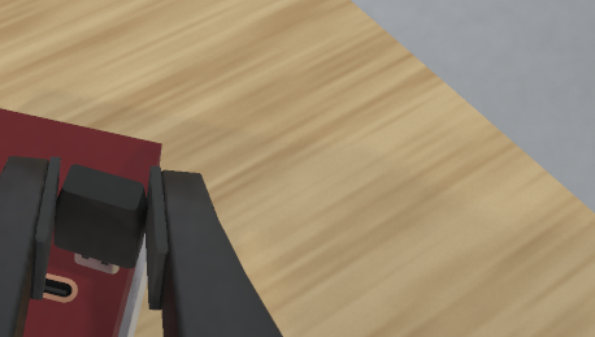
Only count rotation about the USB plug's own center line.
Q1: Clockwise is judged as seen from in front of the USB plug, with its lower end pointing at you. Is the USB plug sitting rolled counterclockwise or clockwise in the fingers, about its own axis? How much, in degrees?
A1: counterclockwise, 13.7°

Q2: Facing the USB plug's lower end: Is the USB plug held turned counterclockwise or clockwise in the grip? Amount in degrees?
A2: counterclockwise, 13.7°

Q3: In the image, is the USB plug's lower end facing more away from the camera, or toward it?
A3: away

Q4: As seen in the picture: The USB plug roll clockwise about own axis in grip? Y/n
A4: yes
